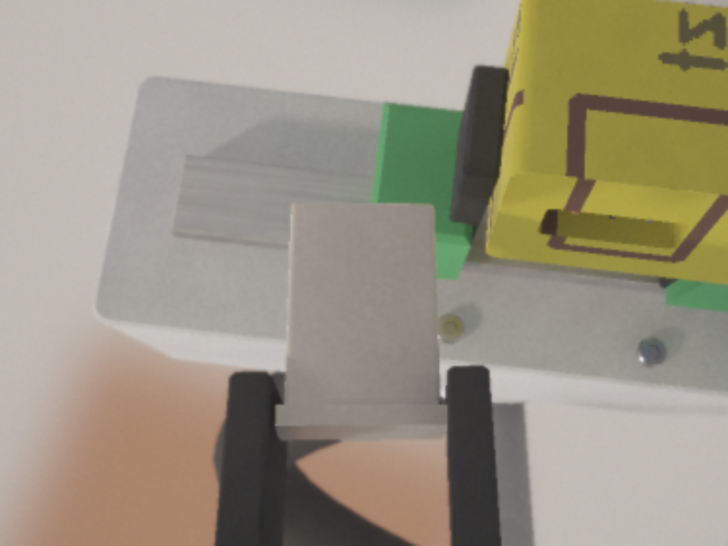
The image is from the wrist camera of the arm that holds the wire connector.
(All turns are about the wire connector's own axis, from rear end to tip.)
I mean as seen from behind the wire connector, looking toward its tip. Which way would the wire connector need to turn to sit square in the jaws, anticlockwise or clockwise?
anticlockwise
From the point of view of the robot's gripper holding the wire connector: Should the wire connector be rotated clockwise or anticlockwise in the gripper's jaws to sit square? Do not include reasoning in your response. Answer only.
anticlockwise
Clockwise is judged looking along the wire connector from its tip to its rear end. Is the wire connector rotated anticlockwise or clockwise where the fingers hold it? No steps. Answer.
anticlockwise
